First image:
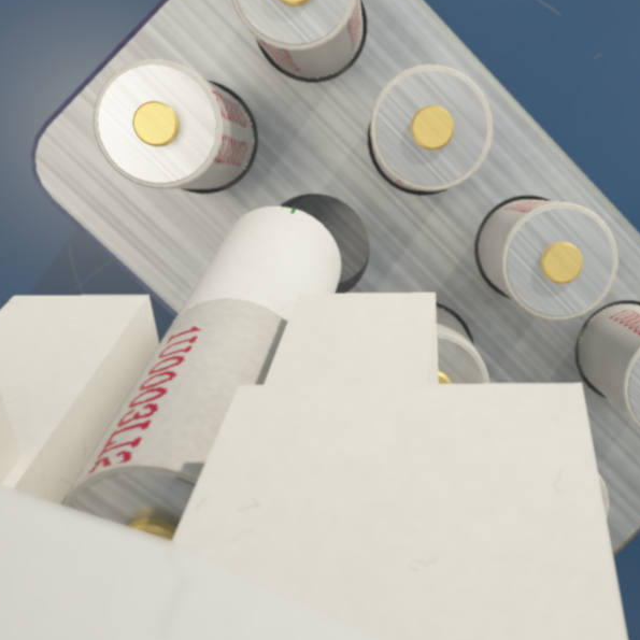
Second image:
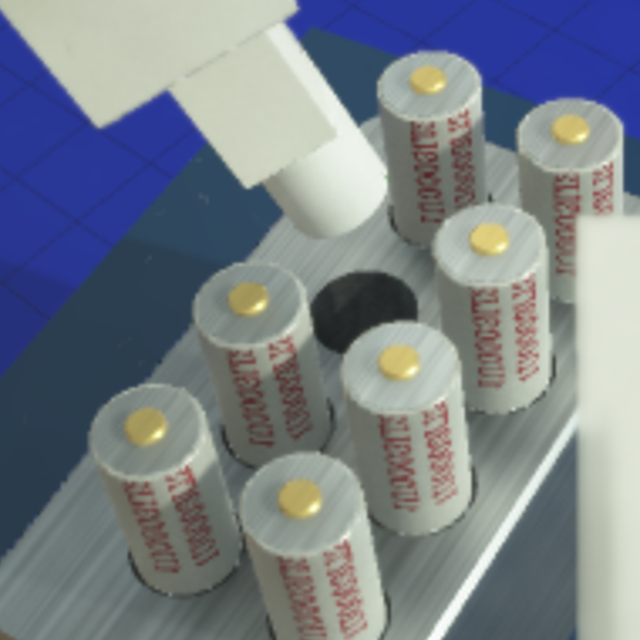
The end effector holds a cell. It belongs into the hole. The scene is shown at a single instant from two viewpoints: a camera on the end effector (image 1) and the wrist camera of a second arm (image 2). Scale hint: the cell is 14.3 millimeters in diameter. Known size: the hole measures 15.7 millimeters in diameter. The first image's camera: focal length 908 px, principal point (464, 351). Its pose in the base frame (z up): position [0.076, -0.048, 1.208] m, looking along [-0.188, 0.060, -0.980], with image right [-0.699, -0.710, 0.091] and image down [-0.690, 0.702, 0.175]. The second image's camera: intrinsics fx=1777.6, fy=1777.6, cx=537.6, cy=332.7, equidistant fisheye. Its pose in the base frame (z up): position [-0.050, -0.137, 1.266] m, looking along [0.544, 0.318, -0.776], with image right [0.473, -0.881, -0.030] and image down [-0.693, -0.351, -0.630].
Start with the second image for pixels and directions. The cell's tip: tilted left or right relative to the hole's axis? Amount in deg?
Right, 21 degrees

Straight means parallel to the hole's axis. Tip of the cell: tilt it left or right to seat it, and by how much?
Left by 21°

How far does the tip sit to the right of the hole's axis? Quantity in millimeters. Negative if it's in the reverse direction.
-0.4

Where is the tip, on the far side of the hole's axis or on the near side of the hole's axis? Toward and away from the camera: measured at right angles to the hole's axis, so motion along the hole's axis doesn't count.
Far side

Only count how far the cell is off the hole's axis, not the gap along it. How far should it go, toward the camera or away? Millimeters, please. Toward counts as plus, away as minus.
+2.4 mm

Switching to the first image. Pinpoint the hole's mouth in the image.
(315, 248)

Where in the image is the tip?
(282, 260)

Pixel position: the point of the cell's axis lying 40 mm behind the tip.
(192, 459)

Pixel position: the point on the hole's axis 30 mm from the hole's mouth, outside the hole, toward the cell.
(296, 265)

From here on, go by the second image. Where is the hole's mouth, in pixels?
(363, 312)

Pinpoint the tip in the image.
(341, 198)

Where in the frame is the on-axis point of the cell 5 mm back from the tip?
(324, 174)

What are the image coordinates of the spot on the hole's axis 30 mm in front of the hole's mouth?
(338, 163)

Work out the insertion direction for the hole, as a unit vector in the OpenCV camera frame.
[0.03, 0.63, 0.78]

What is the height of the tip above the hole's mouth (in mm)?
21.0 mm

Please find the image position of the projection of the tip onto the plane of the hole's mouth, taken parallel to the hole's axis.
(358, 300)

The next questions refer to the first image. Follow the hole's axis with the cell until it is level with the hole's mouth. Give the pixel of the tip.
(298, 249)
